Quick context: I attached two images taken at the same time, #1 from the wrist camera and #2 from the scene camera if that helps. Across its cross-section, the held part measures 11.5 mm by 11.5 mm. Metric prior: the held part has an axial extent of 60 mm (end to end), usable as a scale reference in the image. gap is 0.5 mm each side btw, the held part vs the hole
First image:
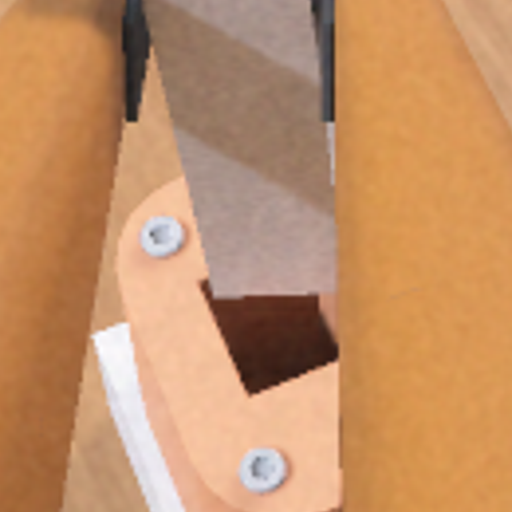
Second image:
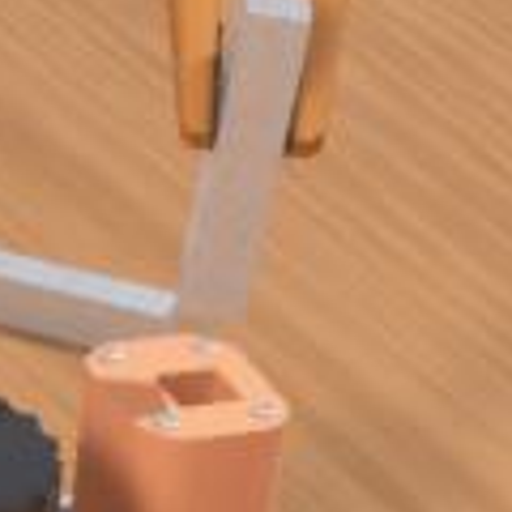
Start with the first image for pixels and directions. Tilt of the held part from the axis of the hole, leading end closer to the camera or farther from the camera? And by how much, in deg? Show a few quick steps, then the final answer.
Leading end at [281, 237]
30 mm back along its center line: [248, 49]
If it were straight, that would be at [276, 68]
The difference has a component of 21.0 px farther from the camera
At about 11.57 px/mm, that's 21.0 / 11.57 = 1.8 mm
Its top leans asin(1.8 / 30) = 3° that way, so its leading end points closer to the camera
=> closer, 3°

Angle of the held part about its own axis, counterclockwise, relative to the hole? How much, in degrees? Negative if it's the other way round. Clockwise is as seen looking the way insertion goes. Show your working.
Across its leading end, its midline runs from [216, 239] to [347, 235]
Matched to the hole, that would run from [220, 262] to [341, 212]
So it's rolled about 23° clockwise
=> -23
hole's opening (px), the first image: [284, 313]
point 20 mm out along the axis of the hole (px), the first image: [281, 222]
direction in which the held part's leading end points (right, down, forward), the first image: [0.07, 0.56, 0.82]
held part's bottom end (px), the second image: [209, 303]
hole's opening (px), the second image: [198, 387]
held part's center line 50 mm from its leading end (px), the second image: [265, 53]
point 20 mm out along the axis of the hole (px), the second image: [211, 288]
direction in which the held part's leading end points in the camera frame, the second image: [-0.17, 0.84, 0.52]
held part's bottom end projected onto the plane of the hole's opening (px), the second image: [198, 387]
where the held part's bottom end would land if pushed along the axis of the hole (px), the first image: [284, 313]
